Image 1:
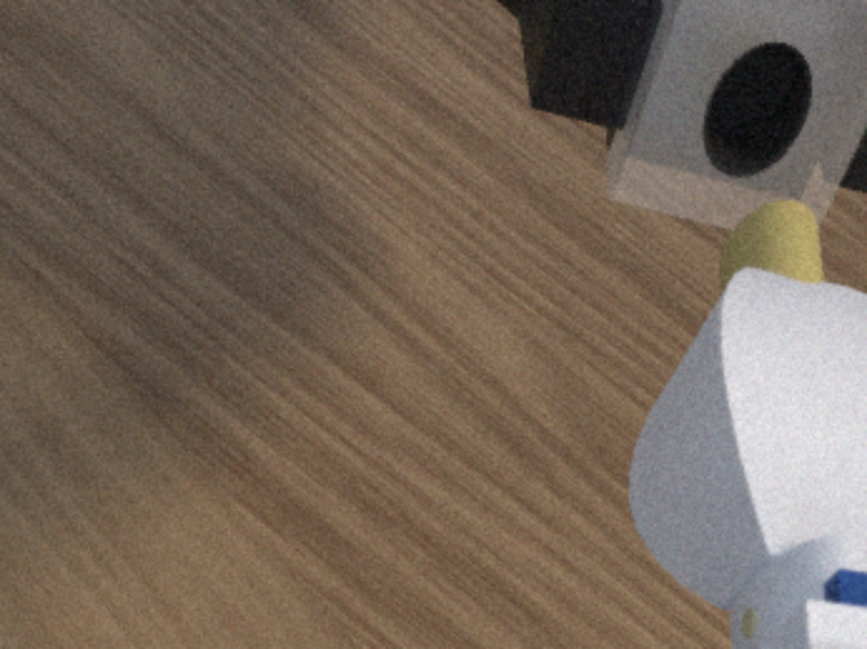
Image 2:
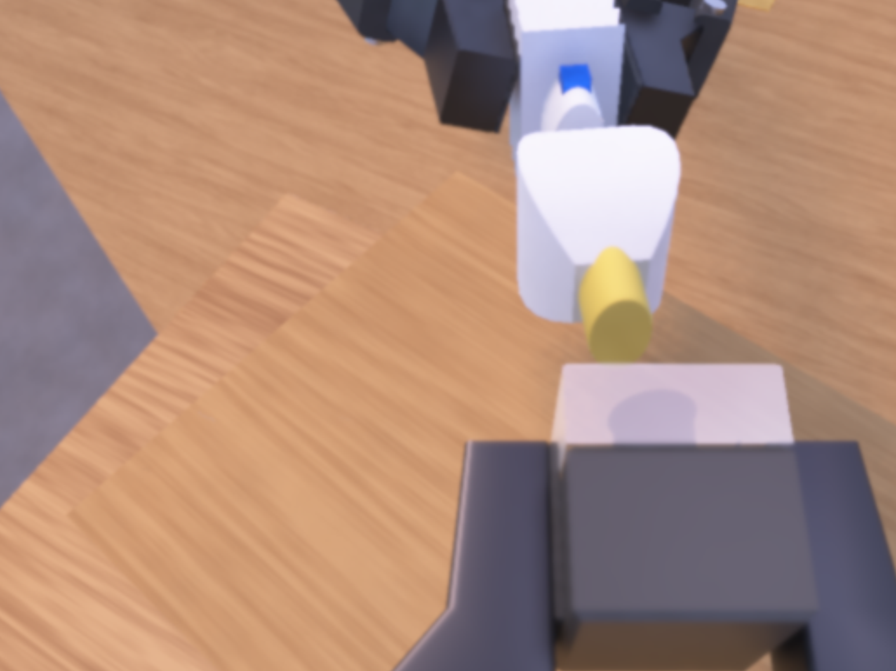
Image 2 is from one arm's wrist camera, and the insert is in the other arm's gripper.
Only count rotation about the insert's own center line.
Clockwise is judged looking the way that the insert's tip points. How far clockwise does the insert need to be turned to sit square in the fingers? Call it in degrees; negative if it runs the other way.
-16.5

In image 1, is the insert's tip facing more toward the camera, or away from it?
away
